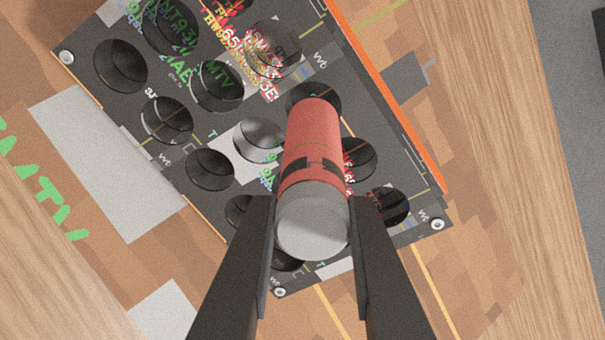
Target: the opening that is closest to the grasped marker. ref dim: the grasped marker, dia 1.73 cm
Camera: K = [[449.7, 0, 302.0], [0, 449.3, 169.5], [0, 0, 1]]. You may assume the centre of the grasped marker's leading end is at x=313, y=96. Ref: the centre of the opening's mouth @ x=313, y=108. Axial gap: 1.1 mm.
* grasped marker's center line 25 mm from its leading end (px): x=313, y=120
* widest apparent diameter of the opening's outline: 57 px
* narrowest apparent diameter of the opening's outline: 52 px
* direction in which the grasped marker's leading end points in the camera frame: [0.02, -0.48, 0.88]
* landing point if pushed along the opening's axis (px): x=313, y=95
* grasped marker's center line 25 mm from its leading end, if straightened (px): x=306, y=122
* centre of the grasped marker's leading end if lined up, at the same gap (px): x=313, y=109

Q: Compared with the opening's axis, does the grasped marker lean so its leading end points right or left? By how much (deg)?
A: 5 degrees left

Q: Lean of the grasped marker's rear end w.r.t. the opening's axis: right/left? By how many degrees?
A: 5 degrees right

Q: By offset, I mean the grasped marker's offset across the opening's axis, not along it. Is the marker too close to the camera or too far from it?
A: Too close

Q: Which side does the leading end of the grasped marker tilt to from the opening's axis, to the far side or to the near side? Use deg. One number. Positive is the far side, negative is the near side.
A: 3
